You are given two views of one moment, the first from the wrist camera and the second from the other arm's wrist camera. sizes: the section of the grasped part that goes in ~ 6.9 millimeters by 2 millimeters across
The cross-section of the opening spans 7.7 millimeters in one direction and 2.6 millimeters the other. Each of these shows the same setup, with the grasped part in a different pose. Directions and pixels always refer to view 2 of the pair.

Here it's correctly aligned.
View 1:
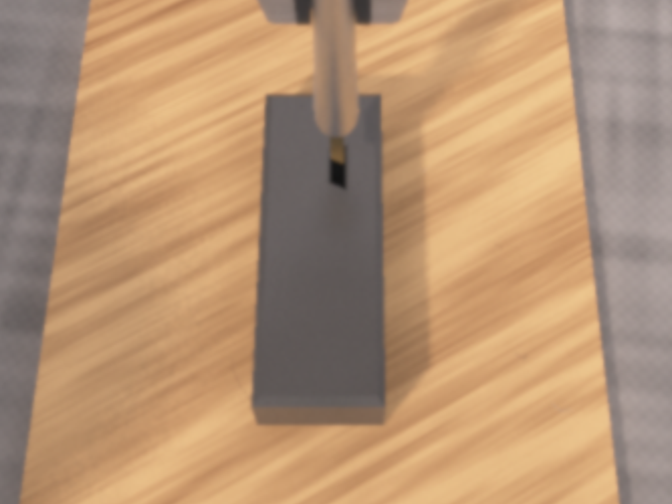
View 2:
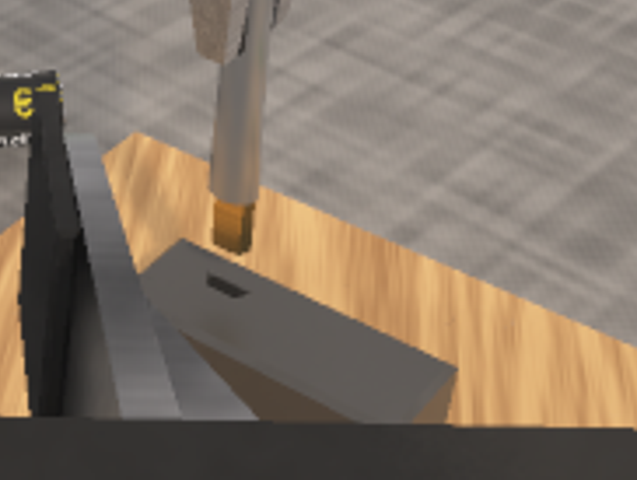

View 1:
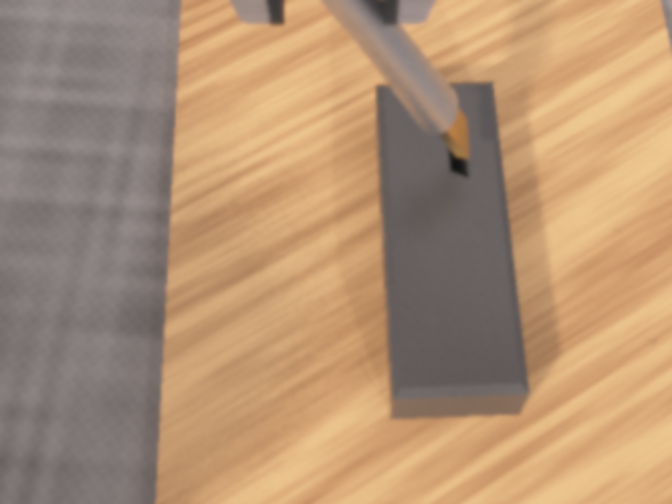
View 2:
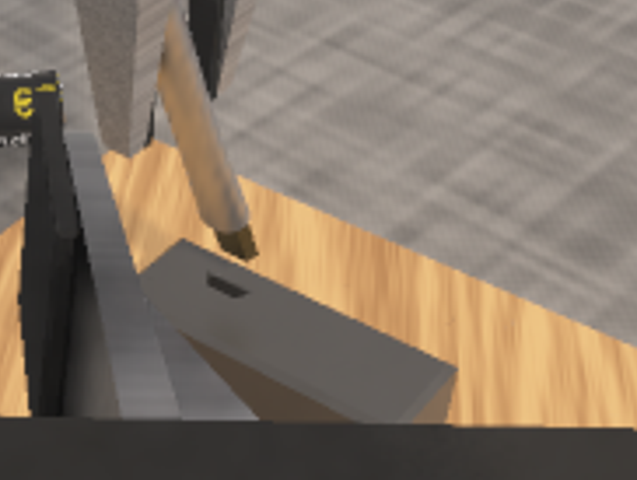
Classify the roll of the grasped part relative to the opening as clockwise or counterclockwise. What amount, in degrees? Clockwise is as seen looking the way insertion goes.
clockwise, 2°
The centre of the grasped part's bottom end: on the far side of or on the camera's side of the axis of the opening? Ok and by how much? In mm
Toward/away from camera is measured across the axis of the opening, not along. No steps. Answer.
camera's side, 1 mm
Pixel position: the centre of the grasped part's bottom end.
(237, 251)
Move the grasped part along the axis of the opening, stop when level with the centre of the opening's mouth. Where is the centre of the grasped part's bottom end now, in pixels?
(234, 290)

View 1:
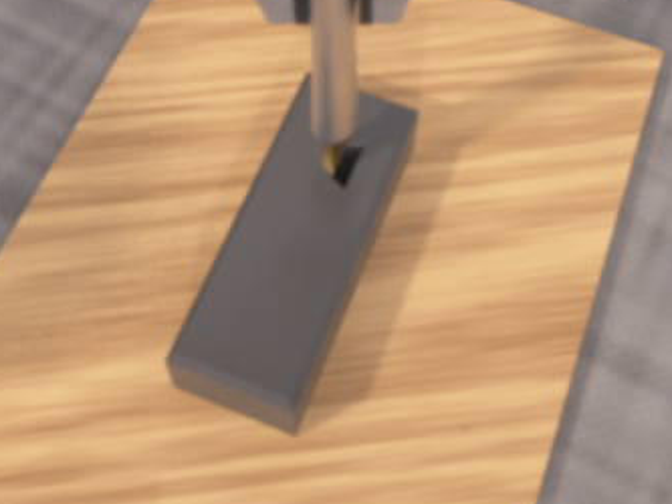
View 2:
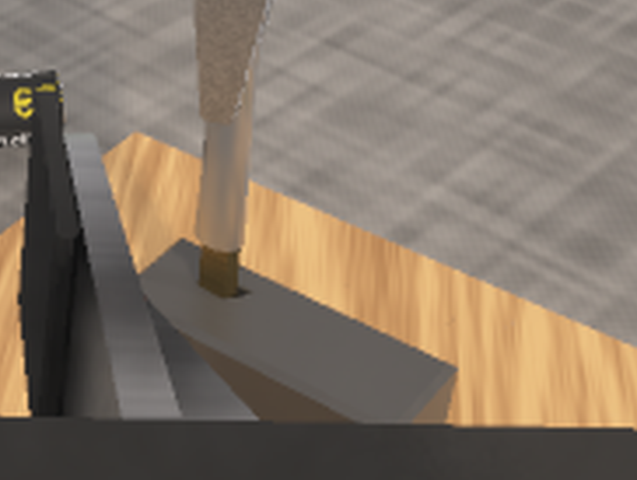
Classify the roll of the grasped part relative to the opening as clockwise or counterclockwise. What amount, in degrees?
clockwise, 2°
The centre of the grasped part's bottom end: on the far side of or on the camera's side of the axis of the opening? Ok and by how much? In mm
camera's side, 1 mm
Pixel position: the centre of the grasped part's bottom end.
(214, 289)
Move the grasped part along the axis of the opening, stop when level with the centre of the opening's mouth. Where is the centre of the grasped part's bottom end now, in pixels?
(214, 290)
